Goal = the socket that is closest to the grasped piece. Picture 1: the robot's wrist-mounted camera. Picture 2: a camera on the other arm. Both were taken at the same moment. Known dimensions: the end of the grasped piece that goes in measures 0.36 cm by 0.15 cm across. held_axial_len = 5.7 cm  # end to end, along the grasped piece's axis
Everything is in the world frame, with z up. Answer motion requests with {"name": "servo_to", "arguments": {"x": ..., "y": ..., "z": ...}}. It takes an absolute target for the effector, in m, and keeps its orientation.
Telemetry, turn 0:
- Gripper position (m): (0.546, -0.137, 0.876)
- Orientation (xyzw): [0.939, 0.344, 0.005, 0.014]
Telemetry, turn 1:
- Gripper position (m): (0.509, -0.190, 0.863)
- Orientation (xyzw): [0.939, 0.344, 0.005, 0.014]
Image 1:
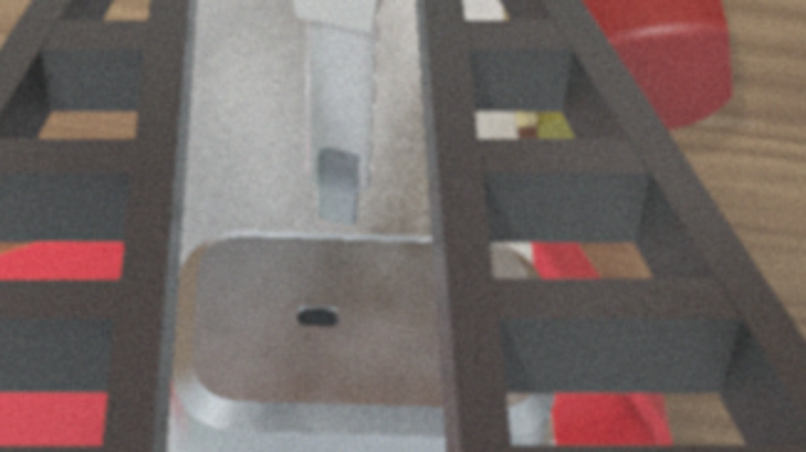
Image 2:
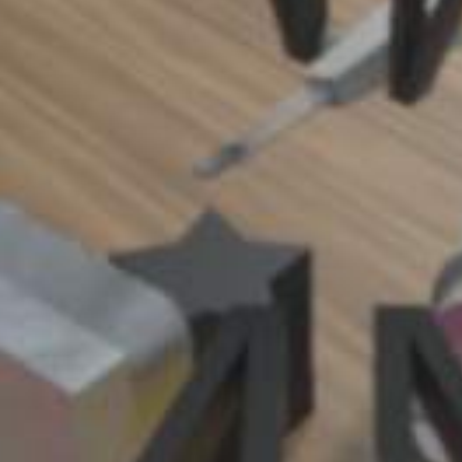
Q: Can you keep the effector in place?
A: {"name": "servo_to", "arguments": {"x": 0.509, "y": -0.190, "z": 0.863}}
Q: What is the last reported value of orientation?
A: [0.939, 0.344, 0.005, 0.014]
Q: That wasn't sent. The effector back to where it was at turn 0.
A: {"name": "servo_to", "arguments": {"x": 0.546, "y": -0.137, "z": 0.876}}
